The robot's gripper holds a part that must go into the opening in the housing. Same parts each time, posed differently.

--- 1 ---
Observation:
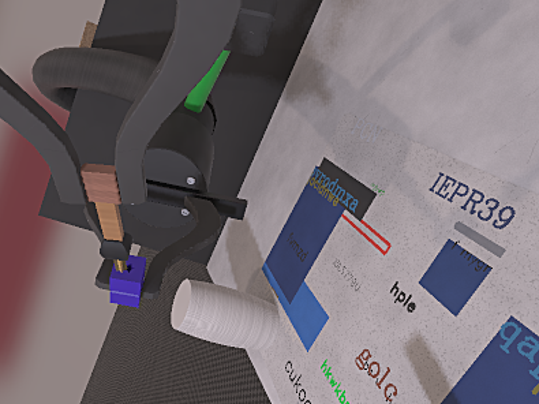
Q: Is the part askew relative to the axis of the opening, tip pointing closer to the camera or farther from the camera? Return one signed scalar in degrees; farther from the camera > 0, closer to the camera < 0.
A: -1
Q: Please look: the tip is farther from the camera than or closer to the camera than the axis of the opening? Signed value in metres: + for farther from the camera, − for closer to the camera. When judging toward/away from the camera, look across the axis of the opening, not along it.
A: -0.0056
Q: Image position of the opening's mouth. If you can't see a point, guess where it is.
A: [128, 267]
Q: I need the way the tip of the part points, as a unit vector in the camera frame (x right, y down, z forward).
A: [0.01, 0.63, 0.78]

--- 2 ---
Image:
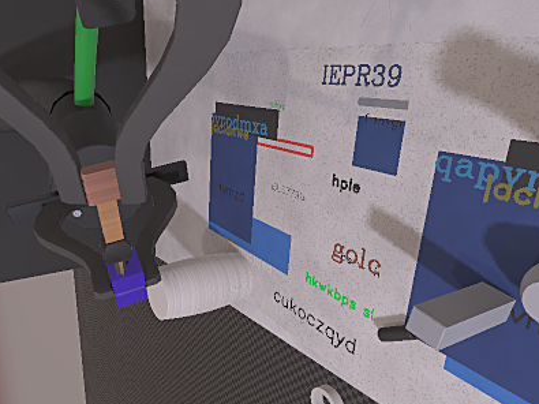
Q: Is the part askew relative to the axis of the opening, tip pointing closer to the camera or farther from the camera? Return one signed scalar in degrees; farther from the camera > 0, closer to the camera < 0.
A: -2
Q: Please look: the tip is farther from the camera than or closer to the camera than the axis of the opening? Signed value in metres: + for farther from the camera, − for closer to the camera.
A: -0.0035
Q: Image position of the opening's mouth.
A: [123, 263]
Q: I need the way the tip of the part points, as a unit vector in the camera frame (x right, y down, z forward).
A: [0.01, 0.65, 0.76]

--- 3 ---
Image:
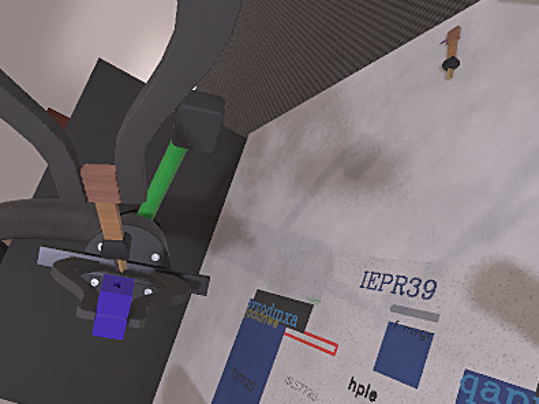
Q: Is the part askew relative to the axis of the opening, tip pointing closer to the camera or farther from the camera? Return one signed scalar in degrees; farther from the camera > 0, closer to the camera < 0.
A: +28
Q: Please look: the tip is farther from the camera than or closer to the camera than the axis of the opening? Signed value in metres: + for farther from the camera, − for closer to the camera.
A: -0.0024
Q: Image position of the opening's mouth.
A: [117, 284]
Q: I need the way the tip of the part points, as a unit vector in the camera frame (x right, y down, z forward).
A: [0.01, 0.63, 0.78]

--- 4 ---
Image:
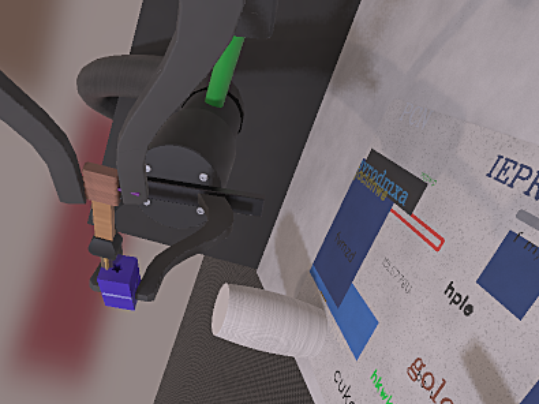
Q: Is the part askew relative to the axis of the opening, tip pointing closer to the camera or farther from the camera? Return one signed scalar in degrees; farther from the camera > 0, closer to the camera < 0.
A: +3
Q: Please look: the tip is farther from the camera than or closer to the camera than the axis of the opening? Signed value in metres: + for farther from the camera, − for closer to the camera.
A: +0.0019
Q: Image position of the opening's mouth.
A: [117, 268]
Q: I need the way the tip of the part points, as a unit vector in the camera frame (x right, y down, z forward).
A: [-0.10, 0.60, 0.79]
